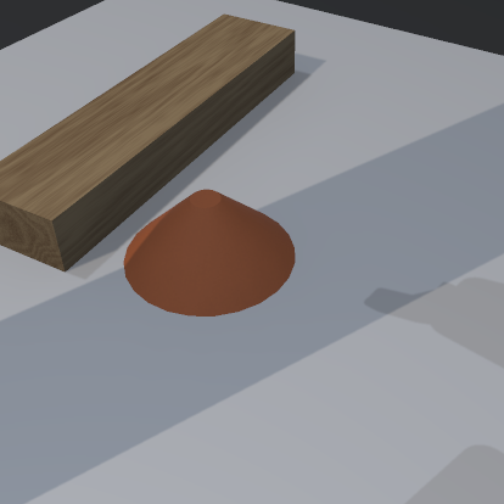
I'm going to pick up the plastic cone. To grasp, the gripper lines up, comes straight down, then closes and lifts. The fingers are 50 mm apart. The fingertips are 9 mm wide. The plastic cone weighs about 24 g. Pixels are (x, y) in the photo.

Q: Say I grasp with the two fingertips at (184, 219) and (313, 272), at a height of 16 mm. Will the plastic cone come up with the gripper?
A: No
